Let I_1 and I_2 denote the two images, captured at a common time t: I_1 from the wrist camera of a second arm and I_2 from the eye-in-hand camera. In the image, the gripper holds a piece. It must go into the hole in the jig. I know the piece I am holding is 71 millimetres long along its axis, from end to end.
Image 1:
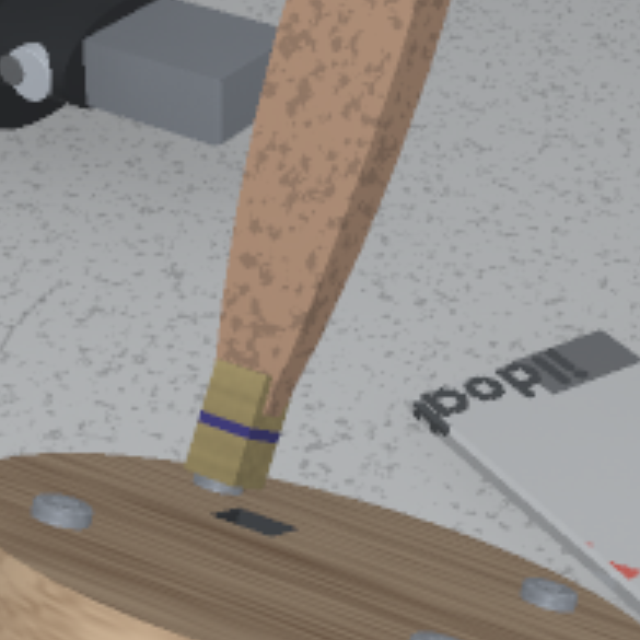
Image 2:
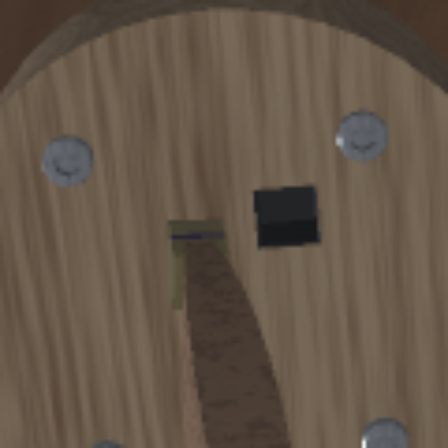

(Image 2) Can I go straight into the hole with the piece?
Not yet. Tilt the piece's rear end 6° left, pivoting on its tip. Turn it 7° counterclockwise, as seen from its rear end. Move the piece 8.3 mm right and 1.2 mm towards the camera. Then push it straight in.
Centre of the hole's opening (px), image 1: (254, 521)
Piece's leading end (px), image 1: (223, 479)
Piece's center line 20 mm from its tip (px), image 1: (297, 234)
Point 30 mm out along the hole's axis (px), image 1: (342, 168)
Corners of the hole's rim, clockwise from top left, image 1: (212, 515), (240, 508), (296, 528), (269, 535)
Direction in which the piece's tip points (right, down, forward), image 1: [-0.29, 0.96, 0.04]
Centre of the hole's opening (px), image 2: (287, 217)
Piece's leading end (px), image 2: (193, 243)
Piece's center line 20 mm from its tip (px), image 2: (211, 338)
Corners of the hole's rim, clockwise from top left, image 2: (255, 192), (313, 187), (318, 242), (260, 246)
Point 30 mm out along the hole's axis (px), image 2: (292, 362)
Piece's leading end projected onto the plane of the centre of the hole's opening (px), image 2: (196, 225)
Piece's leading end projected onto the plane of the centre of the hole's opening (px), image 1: (210, 533)
